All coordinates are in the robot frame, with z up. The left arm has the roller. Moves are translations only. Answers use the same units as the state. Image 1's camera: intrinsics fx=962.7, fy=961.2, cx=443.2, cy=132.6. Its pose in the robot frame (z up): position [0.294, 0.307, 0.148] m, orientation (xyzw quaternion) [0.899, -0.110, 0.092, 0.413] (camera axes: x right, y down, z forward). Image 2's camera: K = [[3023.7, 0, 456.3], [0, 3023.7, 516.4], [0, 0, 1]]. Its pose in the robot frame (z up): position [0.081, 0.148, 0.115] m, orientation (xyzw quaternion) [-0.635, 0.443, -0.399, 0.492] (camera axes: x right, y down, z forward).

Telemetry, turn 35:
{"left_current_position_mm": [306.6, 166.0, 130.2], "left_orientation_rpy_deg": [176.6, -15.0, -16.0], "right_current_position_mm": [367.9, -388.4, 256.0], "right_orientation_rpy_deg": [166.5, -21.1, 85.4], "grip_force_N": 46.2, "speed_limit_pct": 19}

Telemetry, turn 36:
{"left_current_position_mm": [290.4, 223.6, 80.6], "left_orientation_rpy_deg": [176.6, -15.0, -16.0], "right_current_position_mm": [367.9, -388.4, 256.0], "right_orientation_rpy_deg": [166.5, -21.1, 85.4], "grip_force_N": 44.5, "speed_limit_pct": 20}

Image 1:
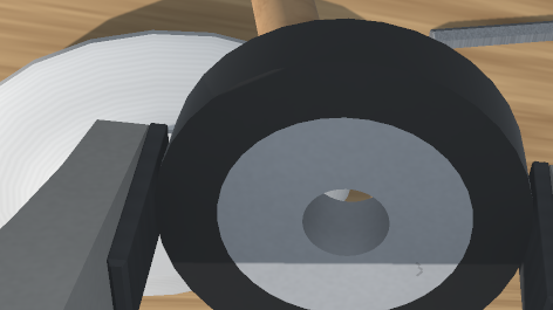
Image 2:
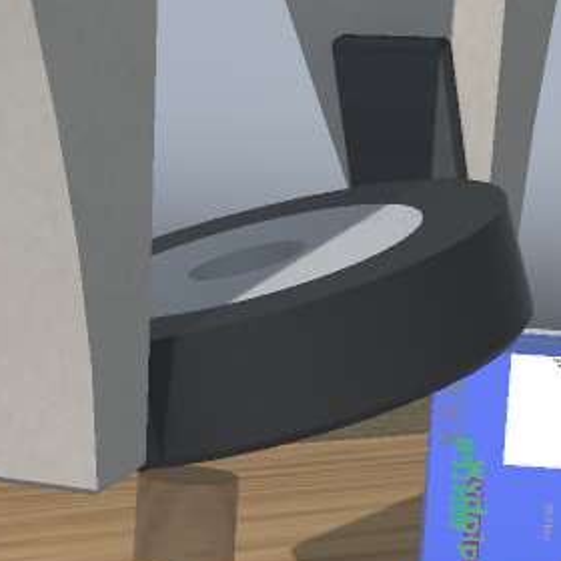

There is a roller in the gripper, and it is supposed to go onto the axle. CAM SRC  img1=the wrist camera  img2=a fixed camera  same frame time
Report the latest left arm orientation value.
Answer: [176.6, -15.0, -16.0]
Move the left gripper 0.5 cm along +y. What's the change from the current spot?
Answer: [0.0, 5.0, 0.0]
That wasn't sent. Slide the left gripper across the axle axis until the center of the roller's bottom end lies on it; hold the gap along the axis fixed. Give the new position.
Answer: [287.8, 229.4, 80.6]
